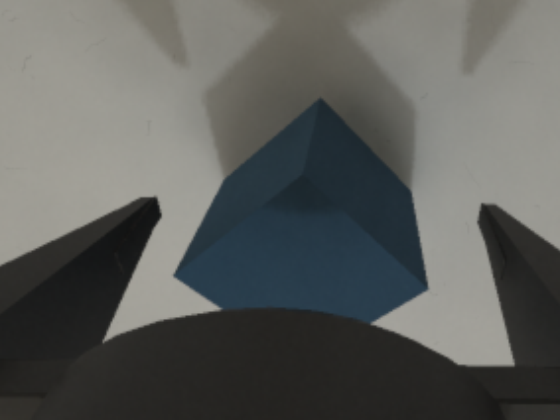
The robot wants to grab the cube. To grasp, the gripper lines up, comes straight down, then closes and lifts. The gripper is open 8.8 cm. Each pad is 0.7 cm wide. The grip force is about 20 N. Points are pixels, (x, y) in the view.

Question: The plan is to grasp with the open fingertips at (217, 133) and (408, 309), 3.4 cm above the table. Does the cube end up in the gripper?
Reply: Yes.
